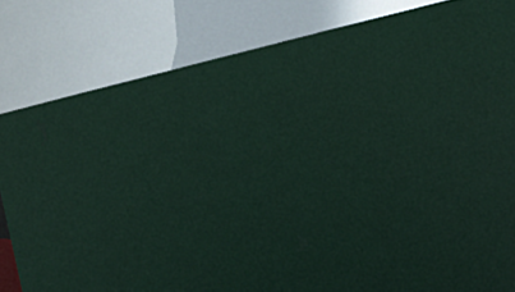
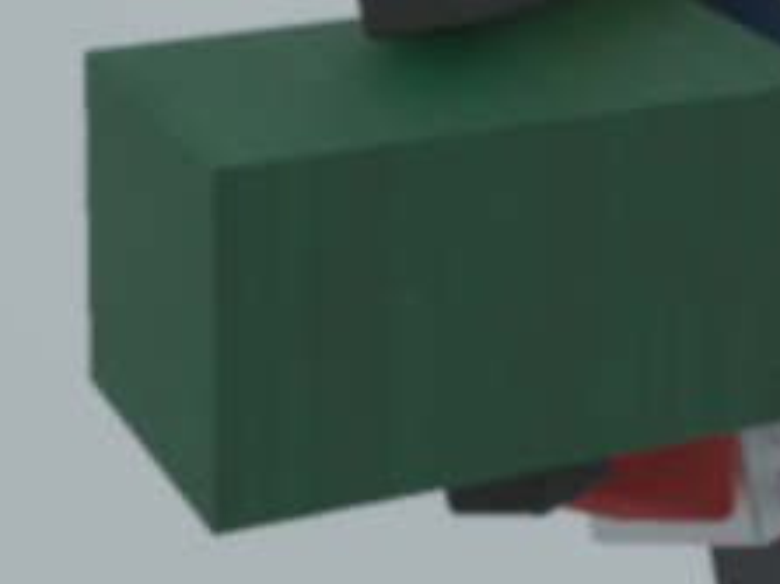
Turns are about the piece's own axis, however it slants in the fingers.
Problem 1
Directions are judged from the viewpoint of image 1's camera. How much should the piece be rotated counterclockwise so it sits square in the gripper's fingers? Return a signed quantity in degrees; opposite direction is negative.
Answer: -17

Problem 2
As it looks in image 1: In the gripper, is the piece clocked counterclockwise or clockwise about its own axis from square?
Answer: Counterclockwise

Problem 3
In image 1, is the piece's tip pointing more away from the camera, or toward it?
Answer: Away
